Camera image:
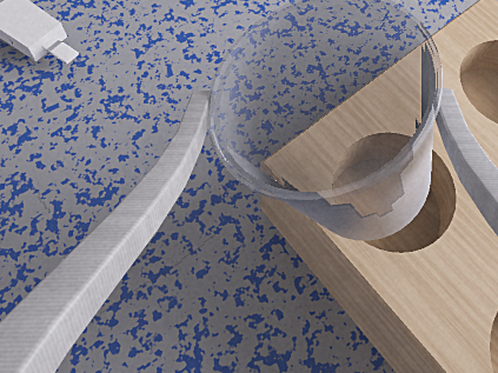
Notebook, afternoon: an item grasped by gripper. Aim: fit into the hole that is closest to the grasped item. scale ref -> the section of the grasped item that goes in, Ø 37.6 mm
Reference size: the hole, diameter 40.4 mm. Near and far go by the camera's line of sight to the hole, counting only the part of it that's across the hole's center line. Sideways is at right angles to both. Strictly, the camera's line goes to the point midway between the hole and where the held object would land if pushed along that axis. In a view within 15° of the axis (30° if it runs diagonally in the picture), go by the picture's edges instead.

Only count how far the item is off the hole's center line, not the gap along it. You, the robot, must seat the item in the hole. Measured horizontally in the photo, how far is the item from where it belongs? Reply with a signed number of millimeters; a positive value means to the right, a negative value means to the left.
-9.2 mm
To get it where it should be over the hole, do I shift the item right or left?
right
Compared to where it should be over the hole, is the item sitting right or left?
left
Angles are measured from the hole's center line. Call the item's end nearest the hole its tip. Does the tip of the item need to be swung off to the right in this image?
No.
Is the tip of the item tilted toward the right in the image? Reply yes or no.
yes
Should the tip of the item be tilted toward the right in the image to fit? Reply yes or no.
no
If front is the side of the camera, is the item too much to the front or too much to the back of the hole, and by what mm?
Too much to the front, 7.3 mm.
